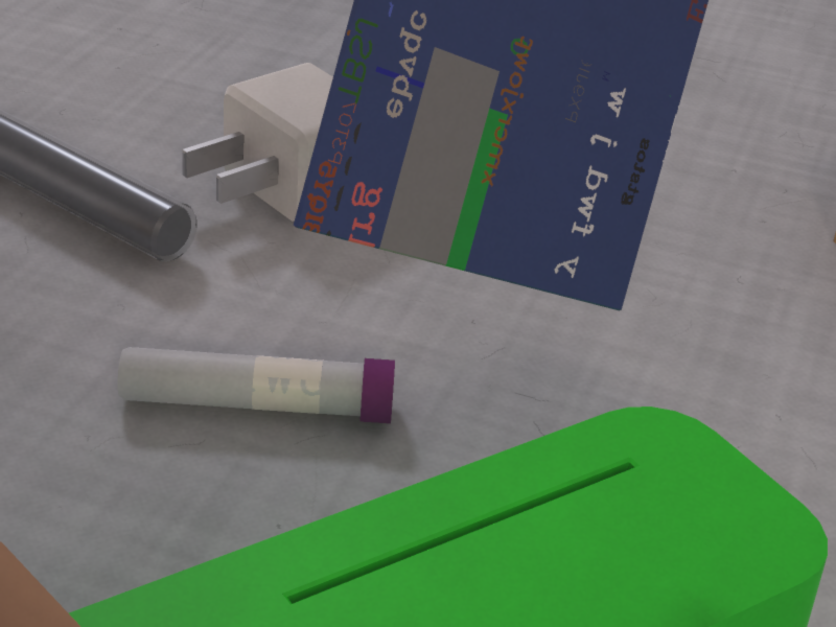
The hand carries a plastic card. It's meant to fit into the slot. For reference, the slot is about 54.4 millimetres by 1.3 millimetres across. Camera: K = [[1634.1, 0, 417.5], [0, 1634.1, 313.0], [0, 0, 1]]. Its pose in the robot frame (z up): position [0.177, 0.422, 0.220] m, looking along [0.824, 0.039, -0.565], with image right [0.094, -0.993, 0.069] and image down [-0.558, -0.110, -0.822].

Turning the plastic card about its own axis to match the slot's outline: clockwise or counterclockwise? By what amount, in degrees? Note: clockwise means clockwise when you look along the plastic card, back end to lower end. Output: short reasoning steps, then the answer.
Across its lower end, its midline runs from (304, 229) to (611, 308)
Matched to the slot, that would run from (301, 228) to (615, 309)
So it's rolled about 1° counterclockwise
=> clockwise, 1°
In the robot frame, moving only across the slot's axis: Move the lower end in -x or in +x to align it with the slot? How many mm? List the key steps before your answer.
Move right ≈ 3.5 mm, along [0.00, -1.00, 0.00]
Move away from the camera ≈ -4.7 mm, along [1.00, 0.00, 0.00]
x: 3.5 × 0.0 + -4.7 × 1.0 = -4.7 mm
=> -x, 4.7 mm
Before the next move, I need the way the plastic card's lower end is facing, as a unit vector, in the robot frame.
[-0.52, 0.16, -0.84]
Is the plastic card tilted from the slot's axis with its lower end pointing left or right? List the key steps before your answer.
Lower end at (471, 272)
30 mm back along its center line: (538, 31)
If it were straight, that would be at (495, 45)
The difference has a component of 41.6 px right
At about 8.7 px/mm, that's 41.6 / 8.7 = 4.8 mm
Its back end leans asin(4.8 / 30) = 9° that way, so its lower end points left
=> left
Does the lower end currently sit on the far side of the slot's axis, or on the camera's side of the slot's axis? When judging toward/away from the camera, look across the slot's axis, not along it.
far side
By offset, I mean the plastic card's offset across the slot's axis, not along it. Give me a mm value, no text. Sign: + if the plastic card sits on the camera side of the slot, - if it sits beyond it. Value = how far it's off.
-4.7
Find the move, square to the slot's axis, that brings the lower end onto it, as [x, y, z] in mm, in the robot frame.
[-4.7, -3.5, 0.0]
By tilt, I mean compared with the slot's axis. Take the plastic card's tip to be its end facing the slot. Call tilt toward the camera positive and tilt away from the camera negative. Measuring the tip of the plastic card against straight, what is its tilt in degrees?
+32°
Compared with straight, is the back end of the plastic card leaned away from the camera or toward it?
Away from the camera
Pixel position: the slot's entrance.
(471, 525)
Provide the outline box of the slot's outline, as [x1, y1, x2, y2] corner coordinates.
[293, 461, 630, 598]
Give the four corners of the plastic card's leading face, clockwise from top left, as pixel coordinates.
(302, 229), (609, 308), (614, 309), (307, 230)
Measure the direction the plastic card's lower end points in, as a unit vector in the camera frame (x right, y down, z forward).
[-0.27, 0.96, 0.05]
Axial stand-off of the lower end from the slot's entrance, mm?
36.0 mm
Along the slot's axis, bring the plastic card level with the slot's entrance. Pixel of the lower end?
(447, 499)
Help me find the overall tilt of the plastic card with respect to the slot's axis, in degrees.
33°
